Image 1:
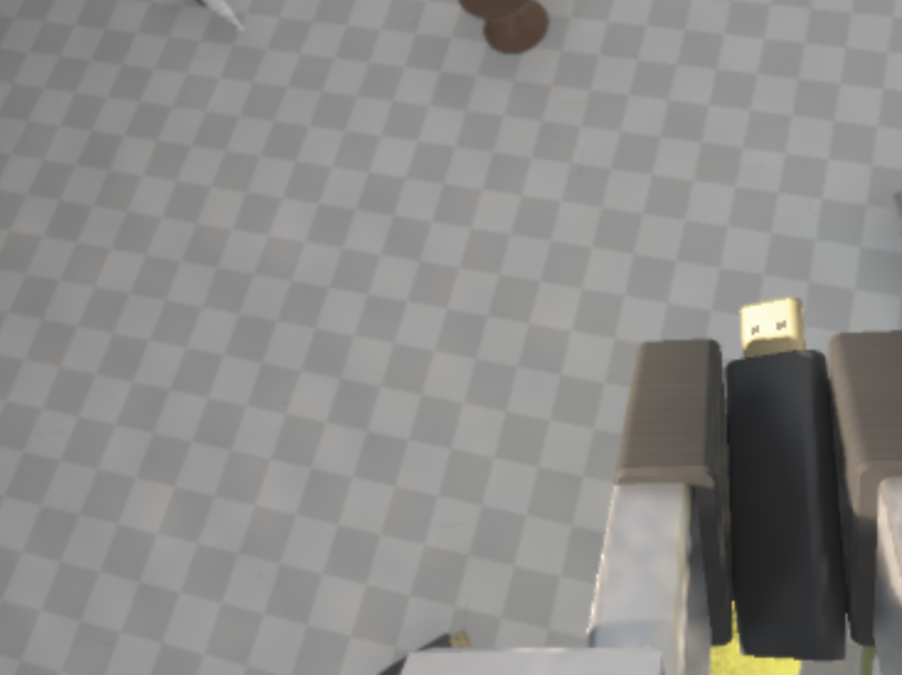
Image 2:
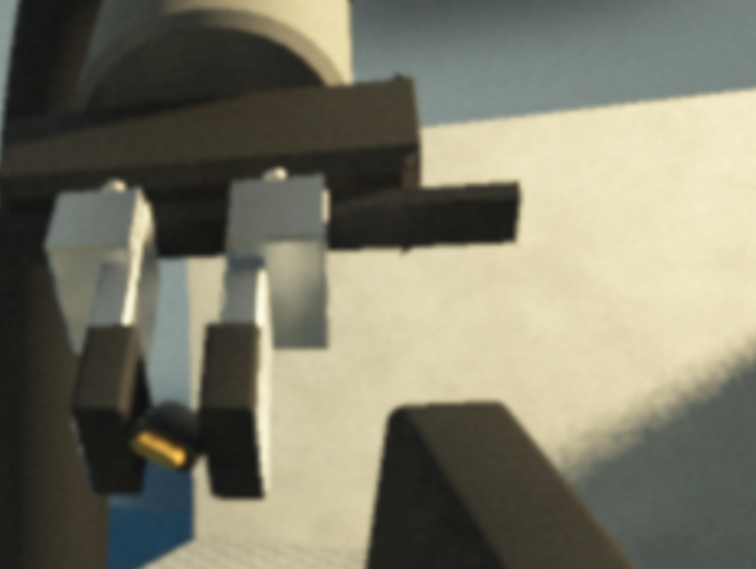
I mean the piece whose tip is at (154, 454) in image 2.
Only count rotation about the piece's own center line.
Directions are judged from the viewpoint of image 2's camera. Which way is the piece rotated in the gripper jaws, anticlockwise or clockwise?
Clockwise
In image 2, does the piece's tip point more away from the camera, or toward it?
Toward
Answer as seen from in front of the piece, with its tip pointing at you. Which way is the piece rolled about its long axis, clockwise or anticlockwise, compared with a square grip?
Clockwise
